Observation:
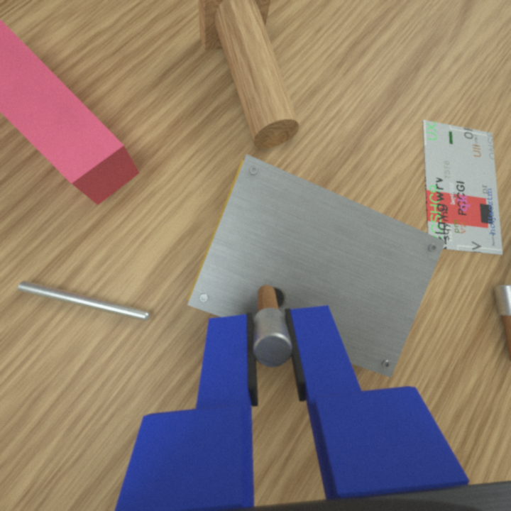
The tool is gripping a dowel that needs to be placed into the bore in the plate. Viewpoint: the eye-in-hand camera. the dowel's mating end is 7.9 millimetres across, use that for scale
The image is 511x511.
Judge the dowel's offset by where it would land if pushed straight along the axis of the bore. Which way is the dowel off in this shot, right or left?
It's off to the left.
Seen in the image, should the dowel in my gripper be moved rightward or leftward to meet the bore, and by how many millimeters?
Rightward, 4 mm
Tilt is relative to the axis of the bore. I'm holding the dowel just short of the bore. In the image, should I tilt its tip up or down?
Down
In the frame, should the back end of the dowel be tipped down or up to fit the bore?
up
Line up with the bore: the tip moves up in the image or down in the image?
down
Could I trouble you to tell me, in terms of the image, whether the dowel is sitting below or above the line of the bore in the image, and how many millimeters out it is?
Above, 3 mm
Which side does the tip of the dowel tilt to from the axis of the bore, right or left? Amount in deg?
right, 5°
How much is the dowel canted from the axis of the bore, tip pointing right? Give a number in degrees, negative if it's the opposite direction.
+5
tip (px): (266, 293)
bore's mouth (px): (273, 299)
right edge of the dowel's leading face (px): (275, 293)
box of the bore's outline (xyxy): [263, 288, 284, 310]
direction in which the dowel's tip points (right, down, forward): [-0.01, -0.24, 0.97]
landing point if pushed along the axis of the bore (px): (265, 292)
